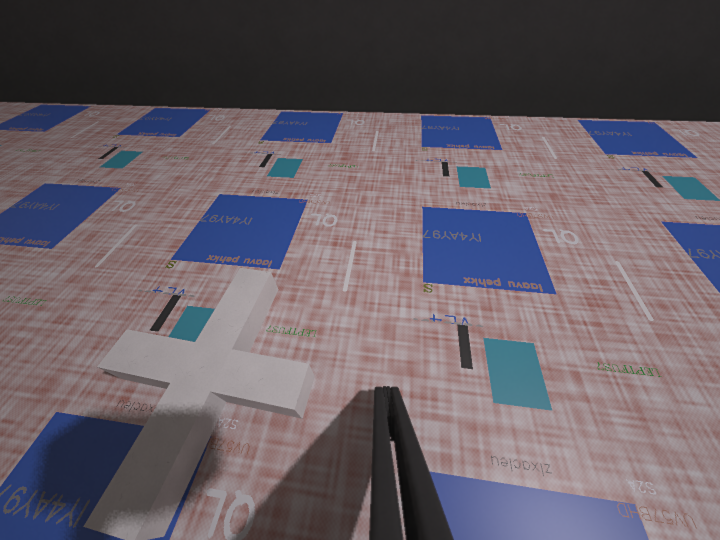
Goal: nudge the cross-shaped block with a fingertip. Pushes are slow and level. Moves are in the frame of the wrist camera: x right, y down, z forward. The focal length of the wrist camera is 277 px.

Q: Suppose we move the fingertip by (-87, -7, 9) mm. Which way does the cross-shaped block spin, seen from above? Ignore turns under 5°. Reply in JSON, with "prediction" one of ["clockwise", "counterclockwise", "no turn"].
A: {"prediction": "no turn"}
